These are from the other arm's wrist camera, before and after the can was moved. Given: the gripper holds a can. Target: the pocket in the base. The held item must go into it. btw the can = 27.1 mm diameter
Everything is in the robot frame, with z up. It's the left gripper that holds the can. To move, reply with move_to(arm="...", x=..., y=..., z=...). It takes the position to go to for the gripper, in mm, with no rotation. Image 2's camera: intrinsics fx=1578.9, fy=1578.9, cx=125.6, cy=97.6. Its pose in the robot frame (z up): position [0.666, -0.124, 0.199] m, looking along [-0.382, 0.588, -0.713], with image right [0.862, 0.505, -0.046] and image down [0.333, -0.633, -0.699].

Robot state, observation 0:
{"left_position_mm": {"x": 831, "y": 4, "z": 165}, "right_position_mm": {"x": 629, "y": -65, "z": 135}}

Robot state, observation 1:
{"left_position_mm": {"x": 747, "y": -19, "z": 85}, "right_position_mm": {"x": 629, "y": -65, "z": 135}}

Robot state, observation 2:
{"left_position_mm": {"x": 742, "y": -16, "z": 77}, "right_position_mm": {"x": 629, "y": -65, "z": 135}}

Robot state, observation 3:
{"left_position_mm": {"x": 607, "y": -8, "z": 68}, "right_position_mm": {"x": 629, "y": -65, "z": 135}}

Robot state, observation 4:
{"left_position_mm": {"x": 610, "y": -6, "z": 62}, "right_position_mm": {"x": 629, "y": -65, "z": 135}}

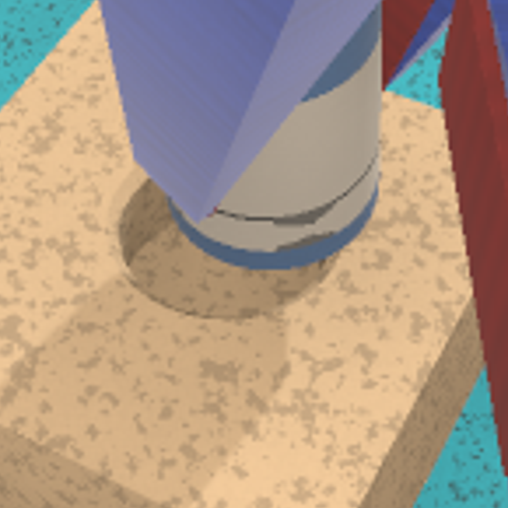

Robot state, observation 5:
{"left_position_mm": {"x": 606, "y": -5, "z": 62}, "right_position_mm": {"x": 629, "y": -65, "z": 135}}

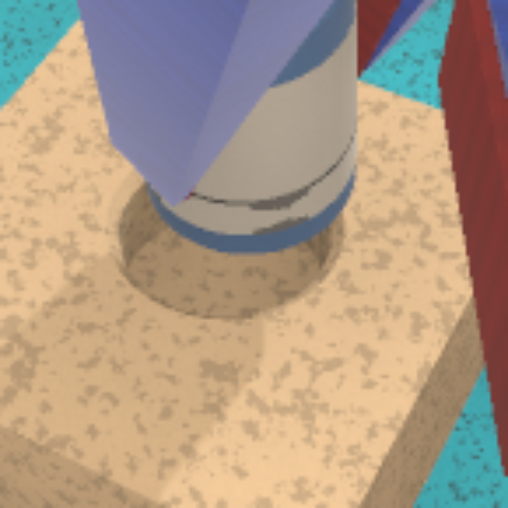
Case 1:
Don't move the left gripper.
move_to(arm="left", x=606, y=-5, z=62)
